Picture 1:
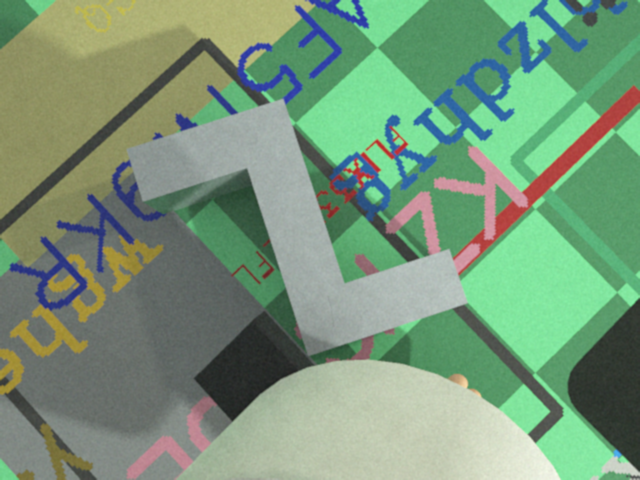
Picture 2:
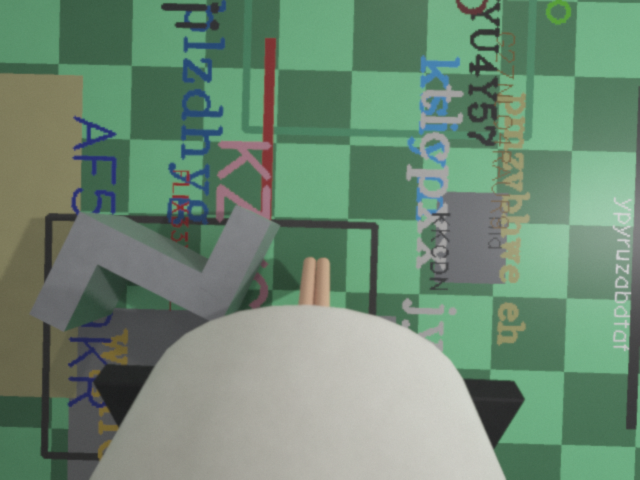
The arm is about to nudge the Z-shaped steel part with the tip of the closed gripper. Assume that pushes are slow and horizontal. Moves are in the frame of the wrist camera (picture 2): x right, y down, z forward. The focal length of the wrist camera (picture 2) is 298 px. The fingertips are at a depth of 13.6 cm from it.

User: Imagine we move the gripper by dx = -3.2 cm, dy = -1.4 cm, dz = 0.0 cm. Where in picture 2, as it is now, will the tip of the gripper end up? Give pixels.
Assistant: [246, 243]

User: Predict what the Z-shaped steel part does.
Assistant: It slides, and turns counterclockwise by about 10° (seen from above).

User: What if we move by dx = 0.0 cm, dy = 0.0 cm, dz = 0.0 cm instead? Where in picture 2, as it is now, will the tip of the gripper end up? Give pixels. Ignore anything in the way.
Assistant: [316, 273]
